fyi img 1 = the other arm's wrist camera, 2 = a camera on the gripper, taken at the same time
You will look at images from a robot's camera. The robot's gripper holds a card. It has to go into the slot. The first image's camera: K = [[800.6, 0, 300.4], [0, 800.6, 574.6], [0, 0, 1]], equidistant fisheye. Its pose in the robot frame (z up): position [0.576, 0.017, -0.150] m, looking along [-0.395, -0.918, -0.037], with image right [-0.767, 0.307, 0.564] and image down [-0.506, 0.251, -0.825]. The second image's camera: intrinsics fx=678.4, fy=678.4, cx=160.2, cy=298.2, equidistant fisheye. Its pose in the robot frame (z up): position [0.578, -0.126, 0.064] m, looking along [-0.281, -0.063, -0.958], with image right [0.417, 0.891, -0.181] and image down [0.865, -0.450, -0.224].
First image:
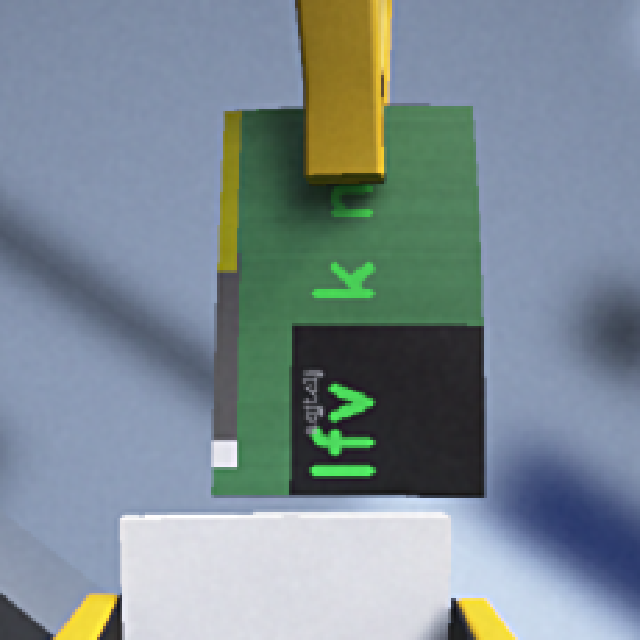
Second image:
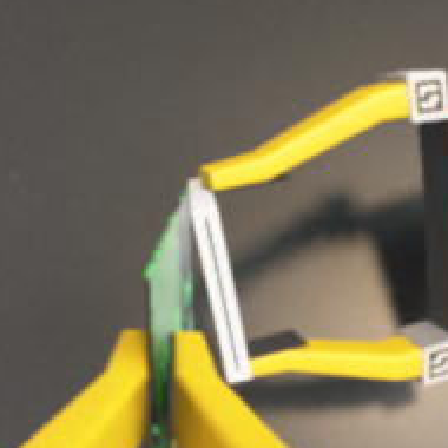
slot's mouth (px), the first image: (286, 515)
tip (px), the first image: (347, 496)
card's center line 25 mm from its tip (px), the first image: (348, 371)
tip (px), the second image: (190, 270)
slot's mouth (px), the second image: (223, 298)
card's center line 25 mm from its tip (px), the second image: (182, 298)
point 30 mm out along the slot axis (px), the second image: (230, 335)
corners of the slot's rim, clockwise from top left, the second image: (204, 220), (208, 220), (239, 369), (235, 370)
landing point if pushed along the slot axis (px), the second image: (189, 267)
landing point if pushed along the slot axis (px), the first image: (347, 511)
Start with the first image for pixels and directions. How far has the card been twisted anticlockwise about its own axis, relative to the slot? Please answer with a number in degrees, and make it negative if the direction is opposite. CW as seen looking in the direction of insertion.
-11
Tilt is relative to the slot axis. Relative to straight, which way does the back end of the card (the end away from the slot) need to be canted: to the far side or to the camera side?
Camera side
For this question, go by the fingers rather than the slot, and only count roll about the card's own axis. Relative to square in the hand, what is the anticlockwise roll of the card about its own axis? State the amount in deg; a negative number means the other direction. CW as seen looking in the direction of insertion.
+4
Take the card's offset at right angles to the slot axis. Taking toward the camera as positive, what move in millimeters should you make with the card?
9.5 mm
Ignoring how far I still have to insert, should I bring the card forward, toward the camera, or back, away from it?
I should bring it forward.
